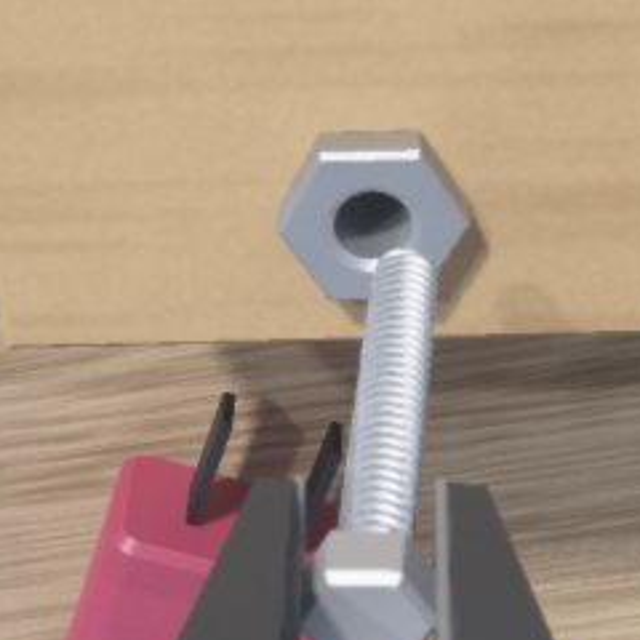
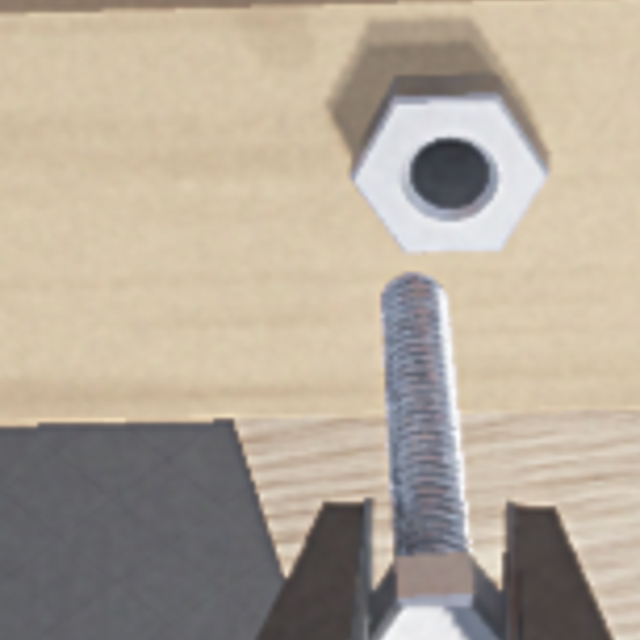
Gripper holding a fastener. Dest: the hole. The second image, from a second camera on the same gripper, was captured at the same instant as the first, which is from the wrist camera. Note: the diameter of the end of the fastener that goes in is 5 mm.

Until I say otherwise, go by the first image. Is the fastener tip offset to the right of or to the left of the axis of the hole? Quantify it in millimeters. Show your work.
Tip at (405, 275), hole at (372, 230)
Gap along the axis ≈ 11.8 mm
Pushed straight in, it lands at (405, 193)
Its miss has a component of 32.3 px right
Scale that way ≈ 12.62 px/mm
Offset = 32.3 / 12.62 = 2.6 mm
Final answer: 2.6 mm right
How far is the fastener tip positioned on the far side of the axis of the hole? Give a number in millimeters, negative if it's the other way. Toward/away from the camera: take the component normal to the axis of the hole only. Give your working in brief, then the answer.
The first image: tip at (405, 275), hole at (372, 230)
The second image: tip at (413, 298), hole at (449, 178)
Let g be the gap along the axis, d the offset away from the first image's camera, and s the offset to the right in the first image
s ≈ 2.6 mm
In the first image it looks 3.2 mm out along the axis: 0.52 g + 0.86 d - 0.01 s = 3.2
In the second image it looks 8.8 mm out along the axis: 0.49 g - 0.87 d + 0.01 s = 8.8
Solving: g = 11.8 mm, d = -3.4 mm
Final answer: -3.4
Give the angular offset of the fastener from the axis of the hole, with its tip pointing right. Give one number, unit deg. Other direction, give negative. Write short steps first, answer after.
Tip at (405, 275)
30 mm back along its center line: (376, 531)
If it were straight, that would be at (405, 531)
The difference has a component of 29.2 px left
At about 15.77 px/mm, that's 29.2 / 15.77 = 1.9 mm
Its back end leans asin(1.9 / 30) = 4° that way, so its tip points right
Final answer: 4
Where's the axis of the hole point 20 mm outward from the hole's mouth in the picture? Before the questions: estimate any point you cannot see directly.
(369, 375)
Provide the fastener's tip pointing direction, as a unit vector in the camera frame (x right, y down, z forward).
[0.06, -0.66, 0.75]
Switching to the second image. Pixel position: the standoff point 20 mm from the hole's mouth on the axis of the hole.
(446, 320)
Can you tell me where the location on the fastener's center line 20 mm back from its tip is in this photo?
(424, 460)
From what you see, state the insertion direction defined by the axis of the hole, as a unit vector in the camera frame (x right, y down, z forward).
[0.00, -0.66, 0.75]
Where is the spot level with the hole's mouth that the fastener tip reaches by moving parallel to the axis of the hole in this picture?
(416, 216)
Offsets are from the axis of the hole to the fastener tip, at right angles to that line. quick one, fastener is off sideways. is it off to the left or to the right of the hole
to the left
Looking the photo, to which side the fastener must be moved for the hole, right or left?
Right
